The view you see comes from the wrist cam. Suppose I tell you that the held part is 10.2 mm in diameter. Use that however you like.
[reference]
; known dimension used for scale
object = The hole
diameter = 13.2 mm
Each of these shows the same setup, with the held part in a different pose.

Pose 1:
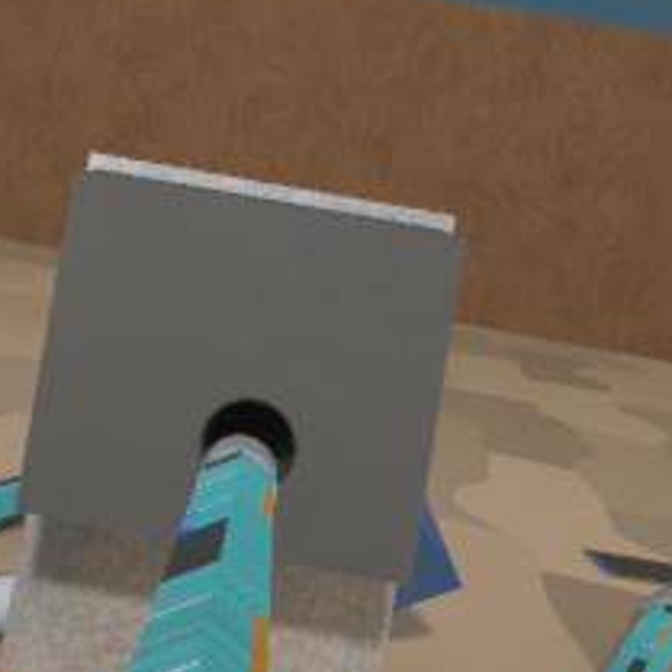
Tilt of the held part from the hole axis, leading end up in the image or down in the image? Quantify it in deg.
4° down
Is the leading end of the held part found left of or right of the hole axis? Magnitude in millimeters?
1 mm left
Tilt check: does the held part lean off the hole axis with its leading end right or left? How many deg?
0°
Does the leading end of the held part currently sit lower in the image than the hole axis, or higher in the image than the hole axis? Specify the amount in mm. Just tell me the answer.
2 mm lower
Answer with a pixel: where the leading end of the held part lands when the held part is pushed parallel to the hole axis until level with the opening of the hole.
(240, 462)

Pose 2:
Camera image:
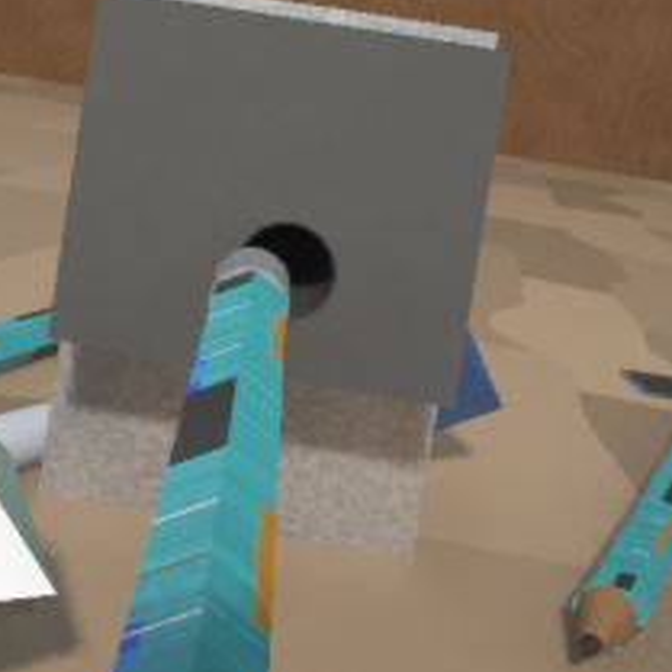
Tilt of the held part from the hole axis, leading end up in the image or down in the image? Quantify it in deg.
1° up
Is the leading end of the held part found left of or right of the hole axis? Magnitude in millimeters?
5 mm left
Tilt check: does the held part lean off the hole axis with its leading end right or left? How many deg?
0°
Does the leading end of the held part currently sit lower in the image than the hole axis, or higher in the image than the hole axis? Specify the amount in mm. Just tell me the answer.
1 mm lower
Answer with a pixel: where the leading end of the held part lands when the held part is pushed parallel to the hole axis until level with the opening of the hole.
(252, 282)

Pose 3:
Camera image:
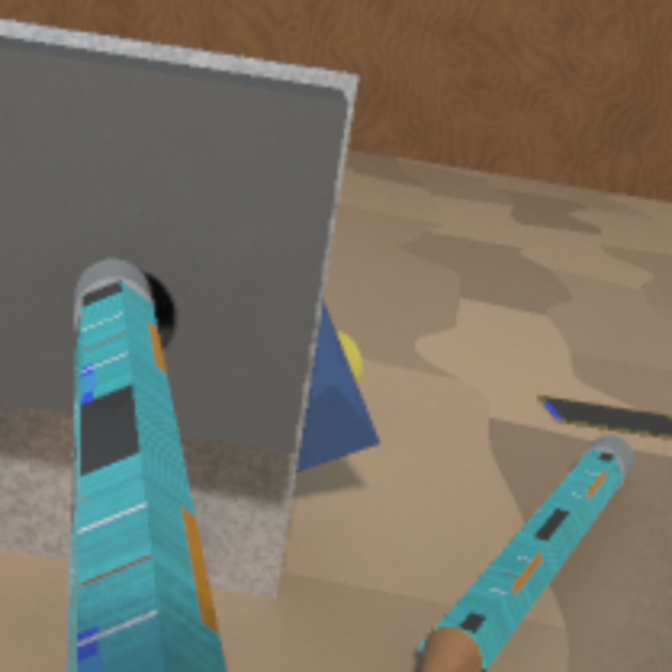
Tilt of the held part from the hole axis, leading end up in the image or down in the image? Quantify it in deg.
1° up
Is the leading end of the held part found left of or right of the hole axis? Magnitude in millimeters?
2 mm left
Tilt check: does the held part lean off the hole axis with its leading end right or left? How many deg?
8° left
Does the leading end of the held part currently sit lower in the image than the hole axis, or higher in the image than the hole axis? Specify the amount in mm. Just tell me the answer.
4 mm higher
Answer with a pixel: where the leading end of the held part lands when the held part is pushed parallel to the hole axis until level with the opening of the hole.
(114, 291)

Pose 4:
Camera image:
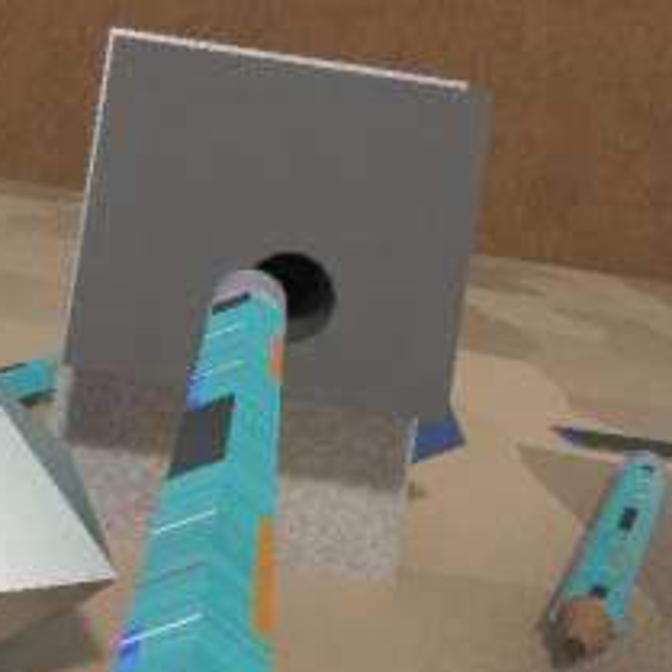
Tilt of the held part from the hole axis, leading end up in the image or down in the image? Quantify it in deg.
4° up
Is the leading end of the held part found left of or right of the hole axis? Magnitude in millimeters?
6 mm left
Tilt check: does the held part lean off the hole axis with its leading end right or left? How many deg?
5° right
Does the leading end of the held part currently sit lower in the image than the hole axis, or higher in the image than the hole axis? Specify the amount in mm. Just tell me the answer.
1 mm higher
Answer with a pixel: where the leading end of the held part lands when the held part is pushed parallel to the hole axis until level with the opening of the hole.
(244, 292)

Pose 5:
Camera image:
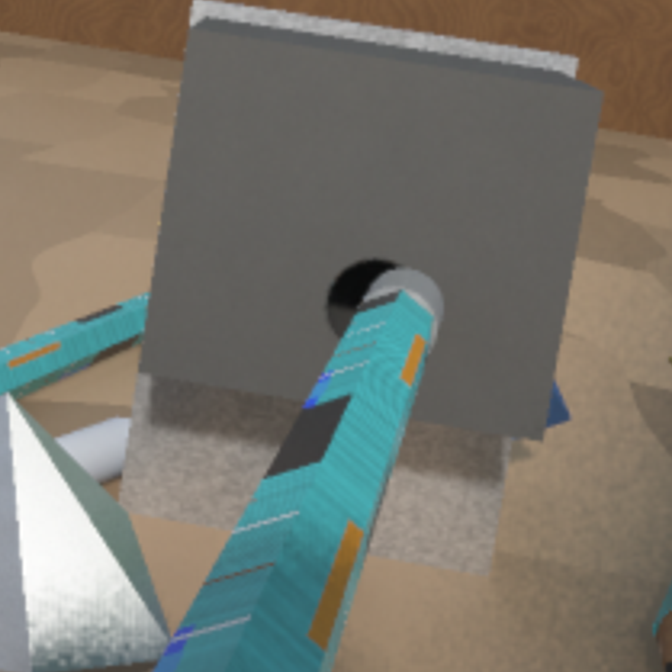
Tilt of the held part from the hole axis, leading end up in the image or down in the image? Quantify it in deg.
2° down
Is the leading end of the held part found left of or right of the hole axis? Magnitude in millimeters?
4 mm right
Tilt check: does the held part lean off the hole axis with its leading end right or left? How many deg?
9° right
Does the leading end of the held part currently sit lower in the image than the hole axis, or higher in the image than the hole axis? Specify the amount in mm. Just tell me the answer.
2 mm higher
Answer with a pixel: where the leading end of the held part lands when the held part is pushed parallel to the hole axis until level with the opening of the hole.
(403, 297)

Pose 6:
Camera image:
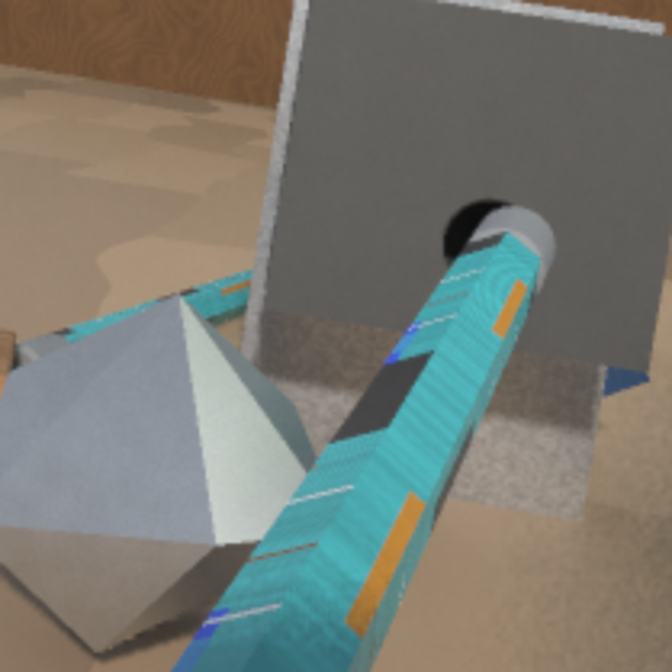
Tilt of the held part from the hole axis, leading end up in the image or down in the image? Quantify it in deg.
4° up
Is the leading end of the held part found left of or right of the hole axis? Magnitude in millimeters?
1 mm right
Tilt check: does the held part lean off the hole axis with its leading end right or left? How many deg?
16° right
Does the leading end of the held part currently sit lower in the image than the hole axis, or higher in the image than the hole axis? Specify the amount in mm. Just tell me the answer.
4 mm higher
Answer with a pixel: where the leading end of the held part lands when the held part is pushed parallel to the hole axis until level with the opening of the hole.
(493, 218)

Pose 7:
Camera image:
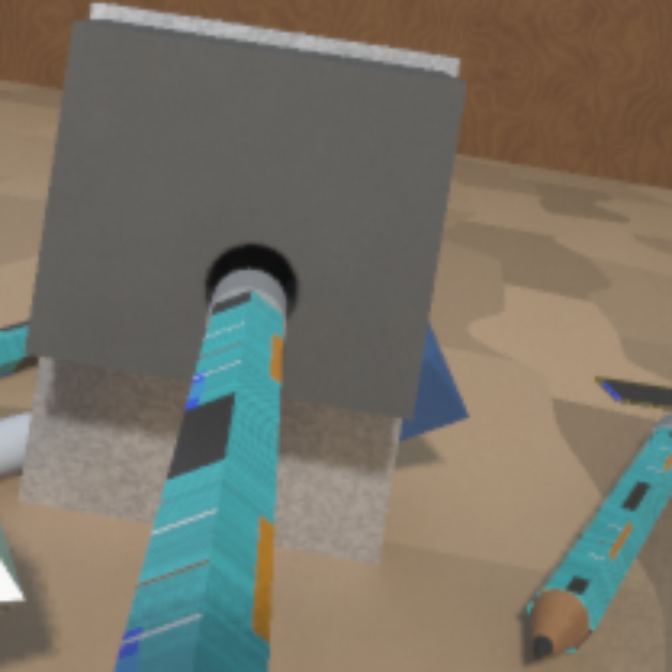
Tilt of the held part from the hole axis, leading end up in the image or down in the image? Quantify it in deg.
0°
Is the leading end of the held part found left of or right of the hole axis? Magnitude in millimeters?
0 mm
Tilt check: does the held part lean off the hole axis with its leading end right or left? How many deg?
0°
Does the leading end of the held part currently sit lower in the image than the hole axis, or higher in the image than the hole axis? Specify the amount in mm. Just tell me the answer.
0 mm
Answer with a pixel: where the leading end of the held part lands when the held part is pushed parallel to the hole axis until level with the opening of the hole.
(251, 291)
